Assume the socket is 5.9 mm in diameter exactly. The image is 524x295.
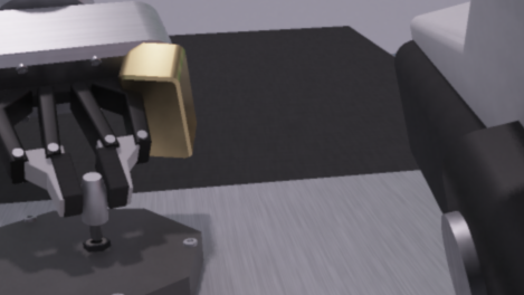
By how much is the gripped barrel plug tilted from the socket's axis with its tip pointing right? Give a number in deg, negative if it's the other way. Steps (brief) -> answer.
Tip at (96, 238)
30 mm back along its center line: (92, 182)
If it were straight, that would be at (88, 176)
The difference has a component of 3.3 px right
At about 2.31 px/mm, that's 3.3 / 2.31 = 1.4 mm
Its back end leans asin(1.4 / 30) = 3° that way, so its tip points left
So: -3

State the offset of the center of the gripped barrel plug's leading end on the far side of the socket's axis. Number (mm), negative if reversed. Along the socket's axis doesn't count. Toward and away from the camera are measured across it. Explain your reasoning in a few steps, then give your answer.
Tip at (96, 238), socket at (96, 241)
Gap along the axis ≈ 2.7 mm
Pushed straight in, it lands at (97, 243)
Its miss has a component of 2.7 px toward the camera
Scale that way ≈ 0.82 px/mm
Offset = 2.7 / 0.82 = 3.3 mm
So: -3.3

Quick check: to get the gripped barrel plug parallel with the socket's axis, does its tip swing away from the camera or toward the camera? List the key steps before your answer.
Tip at (96, 238)
30 mm back along its center line: (92, 182)
If it were straight, that would be at (88, 176)
The difference has a component of 4.4 px toward the camera
At about 0.69 px/mm, that's 4.4 / 0.69 = 6.4 mm
Its back end leans asin(6.4 / 30) = 12° that way, so its tip points away from the camera
So: Toward

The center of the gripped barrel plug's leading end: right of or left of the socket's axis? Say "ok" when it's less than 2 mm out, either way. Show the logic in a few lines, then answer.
Tip at (96, 238), socket at (96, 241)
Gap along the axis ≈ 2.7 mm
Pushed straight in, it lands at (97, 243)
Its miss has a component of 0.7 px right
Scale that way ≈ 2.2 px/mm
Offset = 0.7 / 2.2 = 0.3 mm
So: ok
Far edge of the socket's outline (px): (96, 239)
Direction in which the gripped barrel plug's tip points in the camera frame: [-0.06, 0.83, 0.55]
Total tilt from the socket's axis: 13°
